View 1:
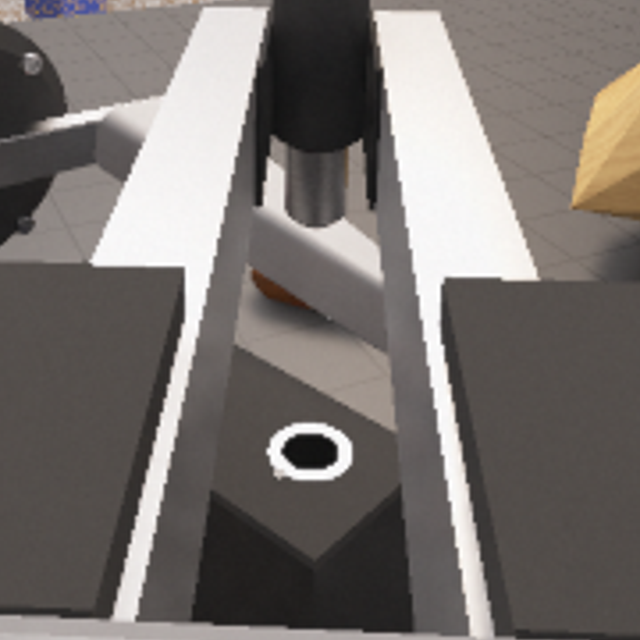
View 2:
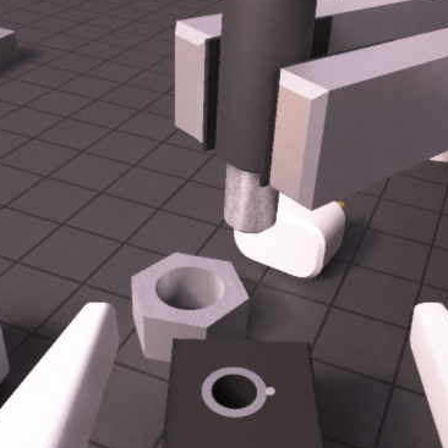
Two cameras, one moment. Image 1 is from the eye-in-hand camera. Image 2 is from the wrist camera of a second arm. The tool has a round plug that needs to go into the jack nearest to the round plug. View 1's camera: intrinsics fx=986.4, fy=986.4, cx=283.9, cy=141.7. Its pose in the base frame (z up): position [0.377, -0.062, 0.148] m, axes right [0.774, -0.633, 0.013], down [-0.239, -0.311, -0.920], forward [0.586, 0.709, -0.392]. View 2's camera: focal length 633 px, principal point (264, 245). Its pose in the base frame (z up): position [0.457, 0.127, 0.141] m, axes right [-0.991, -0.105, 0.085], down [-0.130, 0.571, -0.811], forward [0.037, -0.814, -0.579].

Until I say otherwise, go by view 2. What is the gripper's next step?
It's lined up and straight, so guide it straight in.
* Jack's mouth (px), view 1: (310, 451)
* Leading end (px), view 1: (315, 218)
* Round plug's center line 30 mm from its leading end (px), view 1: (320, 24)
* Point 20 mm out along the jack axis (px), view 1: (313, 350)
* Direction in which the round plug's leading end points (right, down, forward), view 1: [-0.01, 0.92, 0.39]
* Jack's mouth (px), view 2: (234, 391)
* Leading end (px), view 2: (249, 223)
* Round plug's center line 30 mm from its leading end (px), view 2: (265, 54)
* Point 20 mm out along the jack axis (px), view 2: (240, 322)
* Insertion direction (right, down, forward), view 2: [-0.08, 0.81, 0.58]
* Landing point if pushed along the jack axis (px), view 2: (235, 392)
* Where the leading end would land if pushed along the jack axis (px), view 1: (308, 451)
